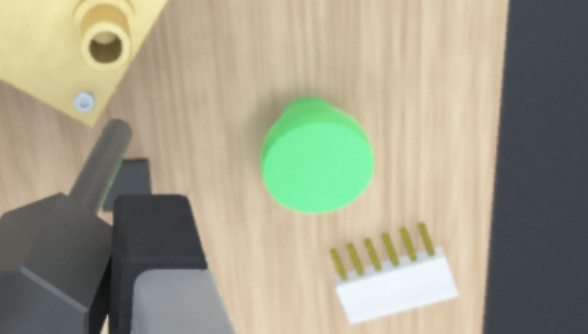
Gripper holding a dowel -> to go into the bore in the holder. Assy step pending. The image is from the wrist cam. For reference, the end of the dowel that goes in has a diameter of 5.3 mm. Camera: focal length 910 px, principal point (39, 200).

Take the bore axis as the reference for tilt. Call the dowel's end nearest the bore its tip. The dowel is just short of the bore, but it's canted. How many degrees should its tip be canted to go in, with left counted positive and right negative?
+14°
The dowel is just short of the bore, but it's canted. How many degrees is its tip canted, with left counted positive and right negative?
-14°
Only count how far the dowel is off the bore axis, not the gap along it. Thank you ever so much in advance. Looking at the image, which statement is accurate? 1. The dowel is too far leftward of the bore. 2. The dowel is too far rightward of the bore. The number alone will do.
2
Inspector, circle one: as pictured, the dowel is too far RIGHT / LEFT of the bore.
Right
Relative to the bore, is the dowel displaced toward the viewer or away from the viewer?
Away from the viewer
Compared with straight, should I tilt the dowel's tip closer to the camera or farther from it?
Farther from the camera.
